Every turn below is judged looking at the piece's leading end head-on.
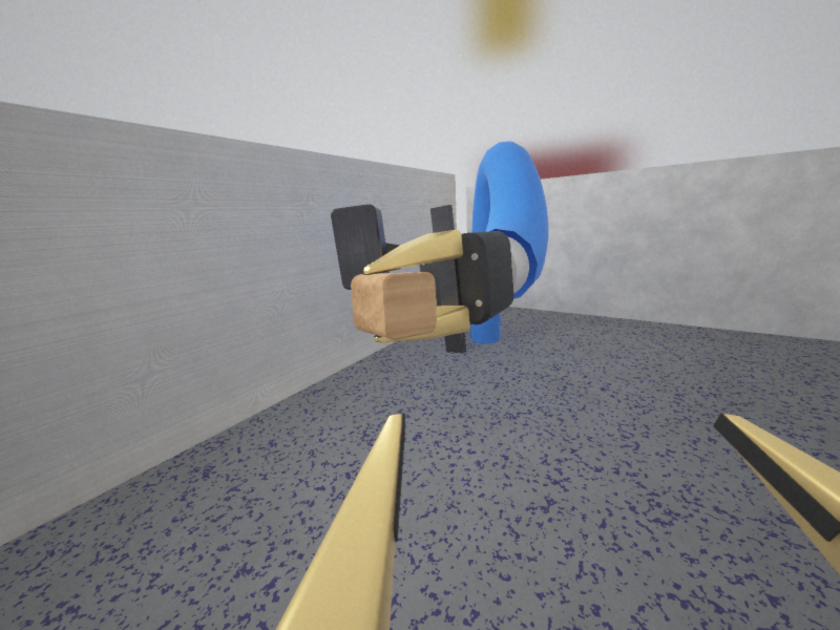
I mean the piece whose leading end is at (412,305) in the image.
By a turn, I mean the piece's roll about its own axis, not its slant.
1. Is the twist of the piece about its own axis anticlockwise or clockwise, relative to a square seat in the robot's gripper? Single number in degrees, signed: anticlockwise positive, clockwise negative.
-5
